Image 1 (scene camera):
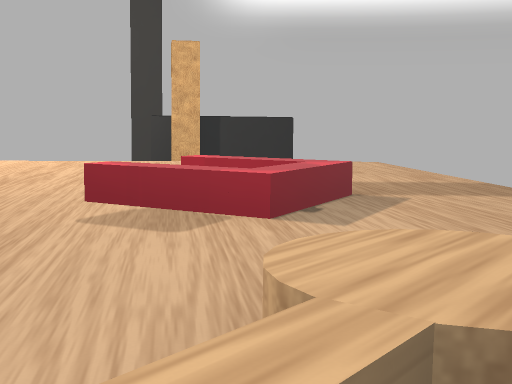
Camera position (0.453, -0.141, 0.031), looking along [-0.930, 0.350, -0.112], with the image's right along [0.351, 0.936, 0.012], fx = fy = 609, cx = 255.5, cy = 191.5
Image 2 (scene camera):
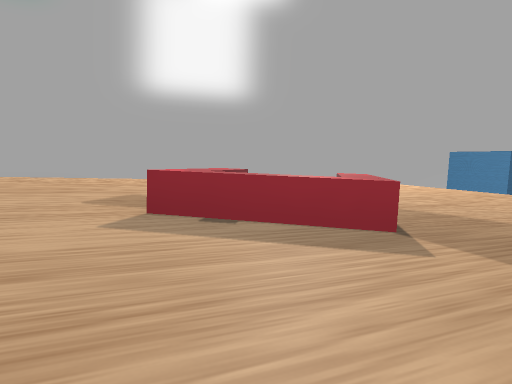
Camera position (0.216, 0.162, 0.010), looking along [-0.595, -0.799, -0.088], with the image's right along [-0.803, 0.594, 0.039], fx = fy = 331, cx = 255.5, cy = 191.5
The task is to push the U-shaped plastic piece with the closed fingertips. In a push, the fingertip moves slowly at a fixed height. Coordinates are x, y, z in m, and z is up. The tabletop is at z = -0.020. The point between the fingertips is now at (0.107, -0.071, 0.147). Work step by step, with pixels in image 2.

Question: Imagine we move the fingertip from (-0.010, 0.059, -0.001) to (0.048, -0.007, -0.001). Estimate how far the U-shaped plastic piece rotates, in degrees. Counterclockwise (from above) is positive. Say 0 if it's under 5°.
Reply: Center of mass: (277, 190)
Path: (437, 187) to (303, 180)
Looking along the push, its line passes 0.018 m right of the center of mass.
Pushing on the right turns it counterclockwise.
Answer: 9
